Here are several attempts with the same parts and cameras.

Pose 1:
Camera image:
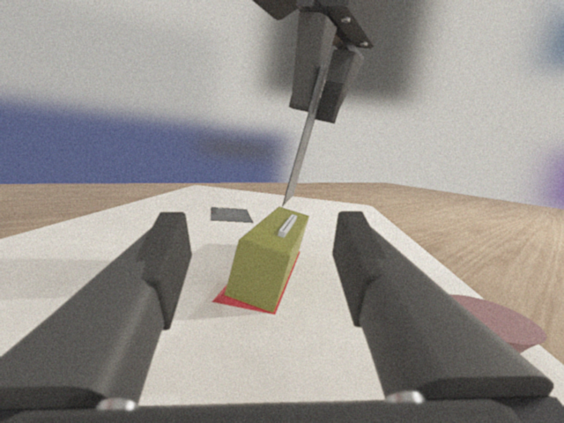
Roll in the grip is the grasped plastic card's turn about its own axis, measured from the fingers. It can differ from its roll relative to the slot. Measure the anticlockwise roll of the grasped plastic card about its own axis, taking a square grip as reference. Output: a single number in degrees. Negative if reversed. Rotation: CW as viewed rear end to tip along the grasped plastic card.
23.5
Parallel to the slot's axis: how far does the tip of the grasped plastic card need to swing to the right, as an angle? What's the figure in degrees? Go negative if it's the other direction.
0.0
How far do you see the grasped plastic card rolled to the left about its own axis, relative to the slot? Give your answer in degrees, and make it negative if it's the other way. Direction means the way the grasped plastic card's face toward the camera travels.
-1.3
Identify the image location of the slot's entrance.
(289, 222)
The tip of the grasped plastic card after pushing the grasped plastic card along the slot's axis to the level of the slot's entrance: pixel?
(282, 222)

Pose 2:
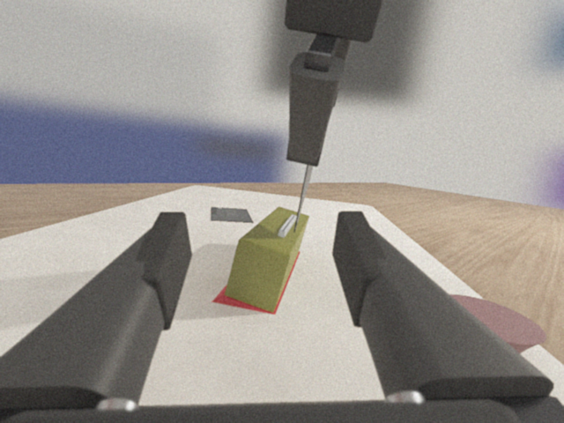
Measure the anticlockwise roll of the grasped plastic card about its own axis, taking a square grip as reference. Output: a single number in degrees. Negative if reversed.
0.0
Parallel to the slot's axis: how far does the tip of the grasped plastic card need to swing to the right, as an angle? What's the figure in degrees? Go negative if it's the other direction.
-3.9
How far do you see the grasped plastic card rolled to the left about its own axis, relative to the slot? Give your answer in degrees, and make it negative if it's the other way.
-2.8
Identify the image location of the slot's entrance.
(289, 222)
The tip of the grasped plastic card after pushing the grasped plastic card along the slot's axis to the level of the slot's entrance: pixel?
(295, 226)

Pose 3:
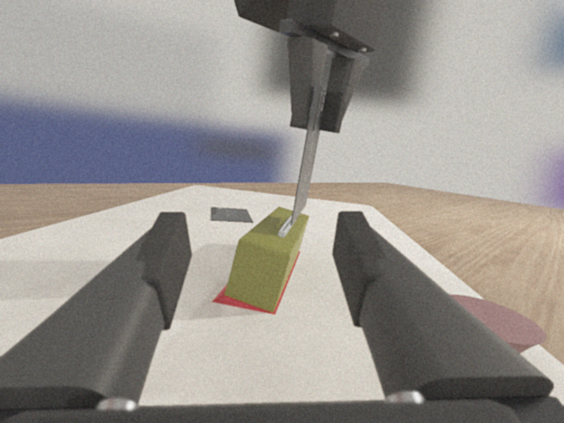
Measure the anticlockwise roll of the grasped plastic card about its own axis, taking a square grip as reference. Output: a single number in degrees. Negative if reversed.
27.1
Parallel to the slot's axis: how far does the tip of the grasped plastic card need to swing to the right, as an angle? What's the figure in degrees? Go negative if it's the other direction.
-5.9
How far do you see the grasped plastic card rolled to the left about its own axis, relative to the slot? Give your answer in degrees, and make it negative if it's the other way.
3.0
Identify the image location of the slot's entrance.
(289, 222)
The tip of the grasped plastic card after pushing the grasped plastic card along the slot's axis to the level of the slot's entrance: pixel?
(296, 224)

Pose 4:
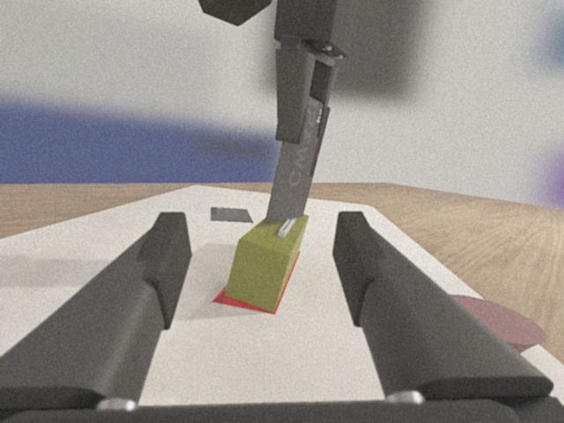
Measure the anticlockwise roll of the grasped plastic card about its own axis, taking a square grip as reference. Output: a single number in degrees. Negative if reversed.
-13.4
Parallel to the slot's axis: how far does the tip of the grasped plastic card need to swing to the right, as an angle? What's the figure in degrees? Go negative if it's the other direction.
-2.3
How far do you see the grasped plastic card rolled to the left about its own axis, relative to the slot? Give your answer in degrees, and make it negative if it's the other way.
22.1
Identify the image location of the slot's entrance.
(289, 222)
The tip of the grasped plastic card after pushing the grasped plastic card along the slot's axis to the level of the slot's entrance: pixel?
(285, 220)
